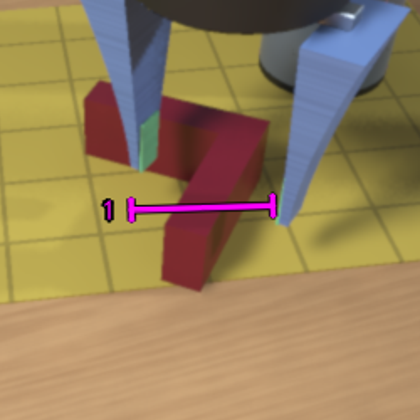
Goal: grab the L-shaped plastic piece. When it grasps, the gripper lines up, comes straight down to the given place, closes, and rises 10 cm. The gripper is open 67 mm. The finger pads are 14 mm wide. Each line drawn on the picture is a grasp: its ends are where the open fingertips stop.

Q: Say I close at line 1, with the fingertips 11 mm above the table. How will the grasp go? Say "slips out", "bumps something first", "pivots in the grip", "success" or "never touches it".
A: success
